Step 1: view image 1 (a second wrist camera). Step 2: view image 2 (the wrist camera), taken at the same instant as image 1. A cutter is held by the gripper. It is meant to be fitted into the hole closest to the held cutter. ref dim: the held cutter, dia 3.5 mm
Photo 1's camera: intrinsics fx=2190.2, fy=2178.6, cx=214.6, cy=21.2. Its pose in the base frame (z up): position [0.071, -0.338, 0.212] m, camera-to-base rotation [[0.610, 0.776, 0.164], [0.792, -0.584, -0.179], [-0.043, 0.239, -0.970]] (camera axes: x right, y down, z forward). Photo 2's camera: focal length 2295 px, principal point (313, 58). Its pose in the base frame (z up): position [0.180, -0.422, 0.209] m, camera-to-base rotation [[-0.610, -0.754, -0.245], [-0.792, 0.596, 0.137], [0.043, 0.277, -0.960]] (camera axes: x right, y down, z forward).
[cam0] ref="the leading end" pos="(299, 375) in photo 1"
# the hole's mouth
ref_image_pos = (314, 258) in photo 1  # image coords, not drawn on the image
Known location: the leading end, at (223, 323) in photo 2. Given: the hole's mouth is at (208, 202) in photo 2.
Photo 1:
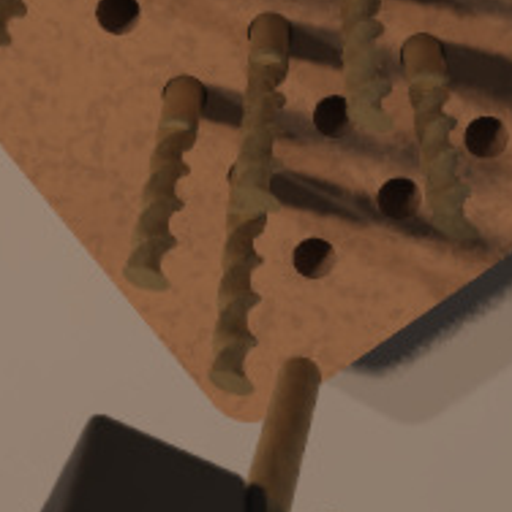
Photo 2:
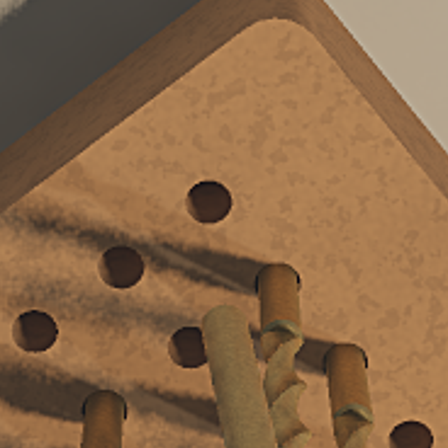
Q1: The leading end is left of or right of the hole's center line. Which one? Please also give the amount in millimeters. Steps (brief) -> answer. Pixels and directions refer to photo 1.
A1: Leading end at (299, 375), hole at (314, 258)
Gap along the axis ≈ 27.4 mm
Pushed straight in, it lands at (301, 258)
Its miss has a component of 12.6 px left
Scale that way ≈ 10.86 px/mm
Offset = 12.6 / 10.86 = 1.2 mm
So: 1.2 mm left
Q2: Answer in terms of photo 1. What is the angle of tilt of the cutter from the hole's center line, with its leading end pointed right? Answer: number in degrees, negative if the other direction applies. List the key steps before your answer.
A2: Leading end at (299, 375)
20 mm back along its center line: (273, 474)
If it were straight, that would be at (298, 486)
The difference has a component of 24.6 px left
At about 14.06 px/mm, that's 24.6 / 14.06 = 1.7 mm
Its rear end leans asin(1.7 / 20) = 5° that way, so its leading end points right
So: 5
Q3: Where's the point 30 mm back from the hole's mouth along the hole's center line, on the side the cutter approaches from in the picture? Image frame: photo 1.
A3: (314, 388)
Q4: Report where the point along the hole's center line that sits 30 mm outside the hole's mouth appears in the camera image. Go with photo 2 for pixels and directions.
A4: (208, 338)
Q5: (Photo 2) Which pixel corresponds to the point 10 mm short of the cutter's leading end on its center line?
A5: (236, 382)
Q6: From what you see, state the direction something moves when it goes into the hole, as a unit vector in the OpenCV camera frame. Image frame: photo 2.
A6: [-0.04, -0.28, 0.96]
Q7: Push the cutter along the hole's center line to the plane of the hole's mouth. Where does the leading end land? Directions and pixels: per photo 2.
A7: (222, 201)
